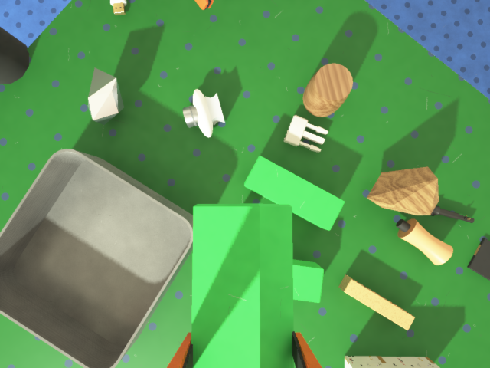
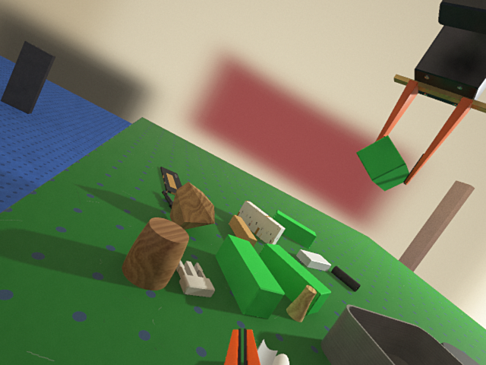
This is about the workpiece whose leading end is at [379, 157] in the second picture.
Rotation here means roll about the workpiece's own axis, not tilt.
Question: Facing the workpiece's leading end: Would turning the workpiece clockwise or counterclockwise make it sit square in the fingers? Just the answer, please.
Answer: counterclockwise
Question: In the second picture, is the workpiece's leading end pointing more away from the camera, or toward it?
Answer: toward
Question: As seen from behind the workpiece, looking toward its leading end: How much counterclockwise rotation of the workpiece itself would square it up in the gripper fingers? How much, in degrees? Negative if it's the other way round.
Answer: -31.1
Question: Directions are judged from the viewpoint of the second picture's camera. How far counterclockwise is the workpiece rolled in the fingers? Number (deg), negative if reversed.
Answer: -31.1
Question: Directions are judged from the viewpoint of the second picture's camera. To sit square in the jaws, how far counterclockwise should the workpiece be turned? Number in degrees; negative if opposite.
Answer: 31.1
